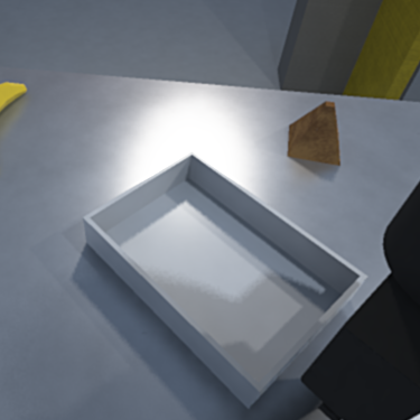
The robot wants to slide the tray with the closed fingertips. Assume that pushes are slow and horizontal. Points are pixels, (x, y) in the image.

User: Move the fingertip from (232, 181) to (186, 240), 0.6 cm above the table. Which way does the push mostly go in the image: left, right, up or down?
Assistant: down

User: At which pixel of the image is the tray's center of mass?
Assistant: (214, 262)

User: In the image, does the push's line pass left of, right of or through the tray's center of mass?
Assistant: Left of it

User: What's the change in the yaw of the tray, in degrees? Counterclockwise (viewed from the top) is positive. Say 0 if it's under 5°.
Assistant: 22
